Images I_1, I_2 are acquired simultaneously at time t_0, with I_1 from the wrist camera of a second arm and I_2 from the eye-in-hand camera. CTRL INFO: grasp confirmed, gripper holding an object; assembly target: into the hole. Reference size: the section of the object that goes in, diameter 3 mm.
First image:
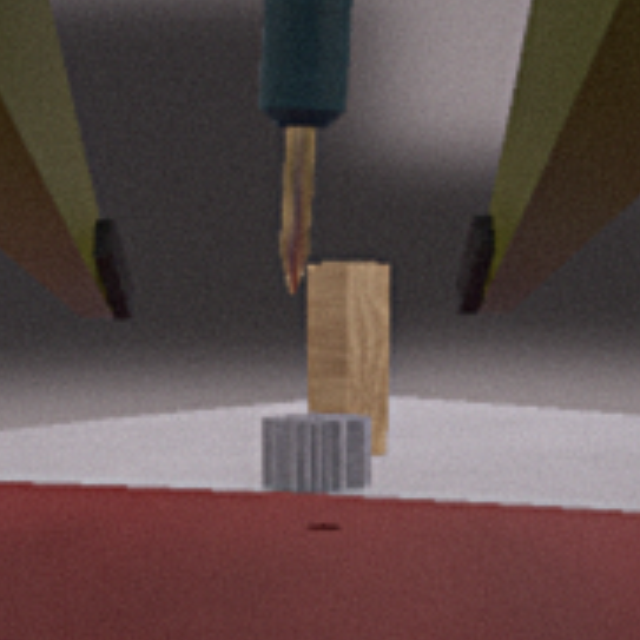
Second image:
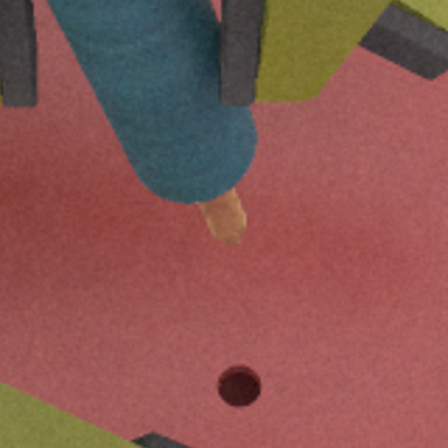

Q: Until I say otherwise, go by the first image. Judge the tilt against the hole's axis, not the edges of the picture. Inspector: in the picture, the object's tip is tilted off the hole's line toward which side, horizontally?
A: Left
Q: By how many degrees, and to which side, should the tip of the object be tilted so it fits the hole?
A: 3° to the right
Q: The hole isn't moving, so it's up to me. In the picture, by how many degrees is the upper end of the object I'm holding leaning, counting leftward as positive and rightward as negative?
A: -3°
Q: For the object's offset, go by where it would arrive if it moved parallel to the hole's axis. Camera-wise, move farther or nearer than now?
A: Farther
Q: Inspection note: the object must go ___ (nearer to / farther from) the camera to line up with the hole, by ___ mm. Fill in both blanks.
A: Farther from, 1.1 mm
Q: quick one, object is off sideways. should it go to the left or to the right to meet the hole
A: to the right
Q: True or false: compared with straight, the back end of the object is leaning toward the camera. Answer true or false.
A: true
